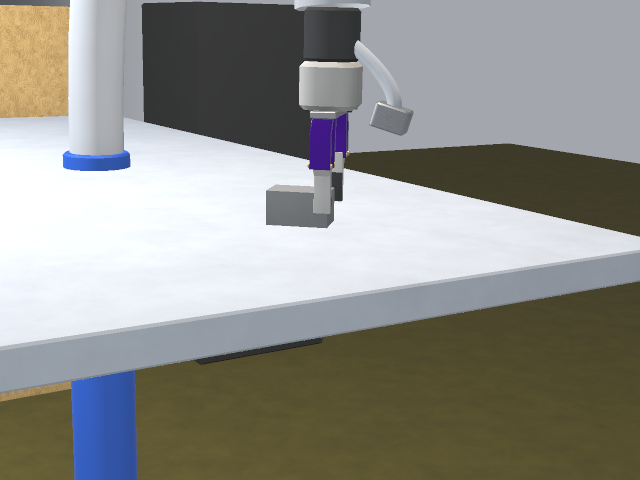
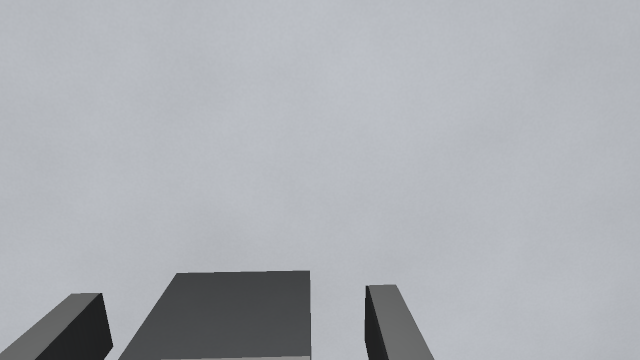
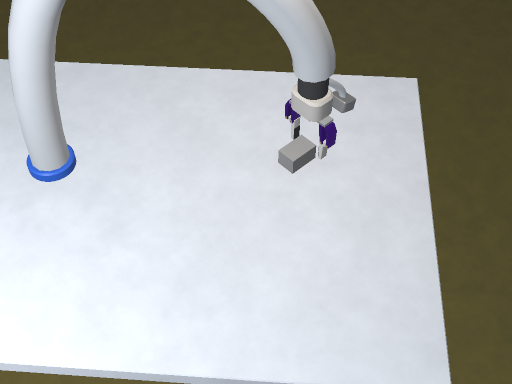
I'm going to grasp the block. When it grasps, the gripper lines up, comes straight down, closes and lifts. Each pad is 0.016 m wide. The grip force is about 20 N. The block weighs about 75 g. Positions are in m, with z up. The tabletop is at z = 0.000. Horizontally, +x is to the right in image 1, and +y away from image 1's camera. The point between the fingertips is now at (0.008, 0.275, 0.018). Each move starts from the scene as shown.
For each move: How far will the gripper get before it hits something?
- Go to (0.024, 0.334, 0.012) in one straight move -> About 0.015 m
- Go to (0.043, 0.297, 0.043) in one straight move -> All the way
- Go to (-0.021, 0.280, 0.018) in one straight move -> All the way
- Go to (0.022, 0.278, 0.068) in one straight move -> All the way
